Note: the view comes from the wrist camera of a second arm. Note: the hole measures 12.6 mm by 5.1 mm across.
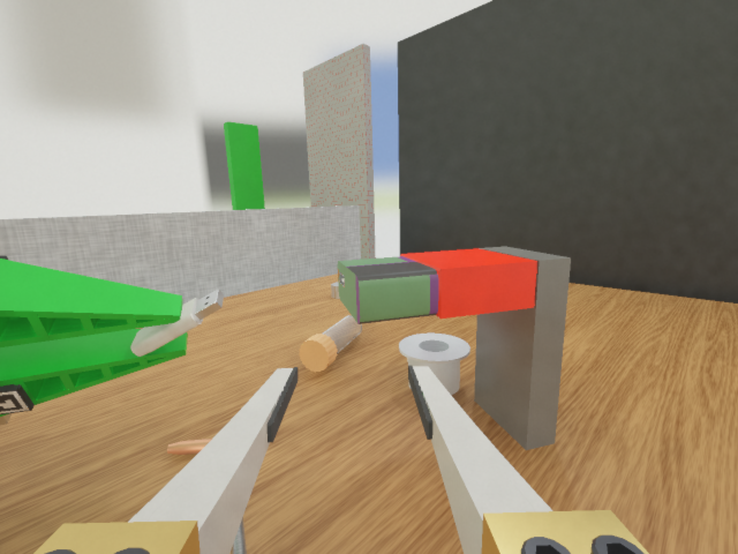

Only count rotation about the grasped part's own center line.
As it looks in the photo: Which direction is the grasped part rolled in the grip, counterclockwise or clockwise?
clockwise
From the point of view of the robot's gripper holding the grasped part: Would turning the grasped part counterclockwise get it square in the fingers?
no
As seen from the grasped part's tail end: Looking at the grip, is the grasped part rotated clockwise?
no
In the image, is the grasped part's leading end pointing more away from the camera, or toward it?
toward
